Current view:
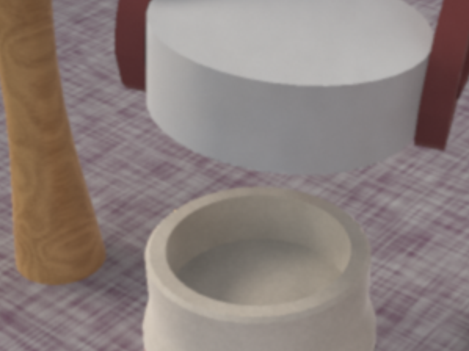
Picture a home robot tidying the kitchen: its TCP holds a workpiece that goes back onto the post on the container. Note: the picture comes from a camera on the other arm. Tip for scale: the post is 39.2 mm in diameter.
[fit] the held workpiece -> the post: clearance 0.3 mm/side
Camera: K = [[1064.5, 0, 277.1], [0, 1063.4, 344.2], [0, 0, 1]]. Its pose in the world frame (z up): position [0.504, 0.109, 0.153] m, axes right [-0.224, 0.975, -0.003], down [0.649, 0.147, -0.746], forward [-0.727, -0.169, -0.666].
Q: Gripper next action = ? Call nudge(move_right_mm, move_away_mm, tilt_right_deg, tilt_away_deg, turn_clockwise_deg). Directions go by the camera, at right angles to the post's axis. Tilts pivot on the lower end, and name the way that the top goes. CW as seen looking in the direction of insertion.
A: nudge(-4.3, -3.1, -5, -2, 0)
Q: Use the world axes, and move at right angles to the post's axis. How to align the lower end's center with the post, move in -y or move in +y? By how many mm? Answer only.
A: -y, 3.5 mm
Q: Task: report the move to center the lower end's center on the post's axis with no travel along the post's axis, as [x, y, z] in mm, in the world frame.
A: [4.0, -3.5, 0.0]
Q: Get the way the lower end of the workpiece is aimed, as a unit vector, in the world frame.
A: [0.06, -0.08, -1.00]
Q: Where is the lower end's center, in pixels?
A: [283, 105]
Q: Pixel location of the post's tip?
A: [258, 246]
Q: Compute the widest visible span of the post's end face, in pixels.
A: 217 px
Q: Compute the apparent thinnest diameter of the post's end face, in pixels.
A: 129 px
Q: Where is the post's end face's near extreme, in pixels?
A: [257, 316]
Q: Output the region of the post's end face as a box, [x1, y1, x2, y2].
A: [149, 187, 366, 316]
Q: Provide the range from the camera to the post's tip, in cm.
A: 18.5 cm
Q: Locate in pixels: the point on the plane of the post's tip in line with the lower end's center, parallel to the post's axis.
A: [283, 236]
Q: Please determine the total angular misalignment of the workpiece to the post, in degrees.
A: 5.6 degrees
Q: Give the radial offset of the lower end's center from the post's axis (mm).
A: 5.3 mm
